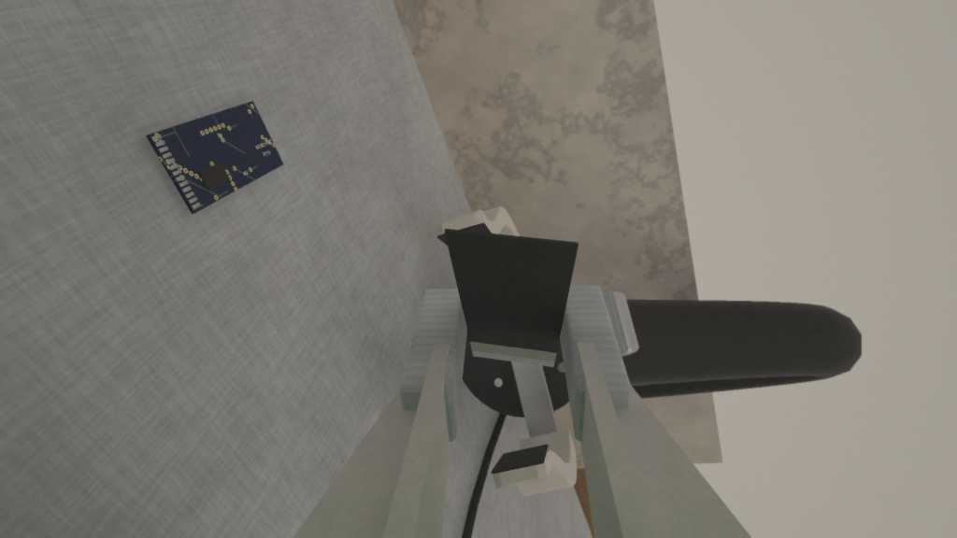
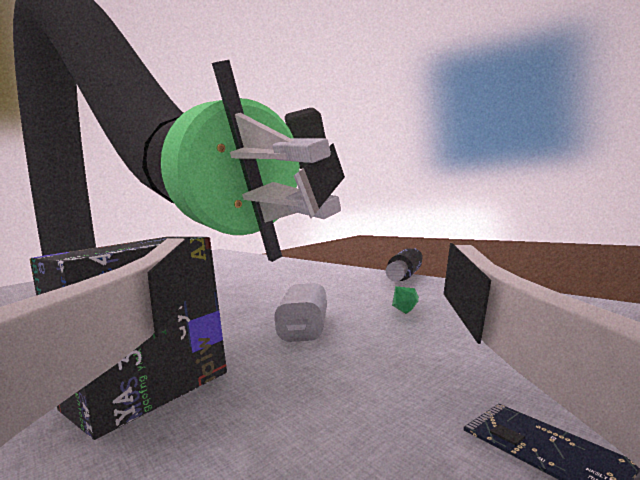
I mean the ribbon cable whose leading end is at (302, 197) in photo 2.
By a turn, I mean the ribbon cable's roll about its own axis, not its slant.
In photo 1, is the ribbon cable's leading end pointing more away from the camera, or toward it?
Away
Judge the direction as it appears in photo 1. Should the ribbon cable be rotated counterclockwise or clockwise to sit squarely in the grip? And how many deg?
Counterclockwise, 9°
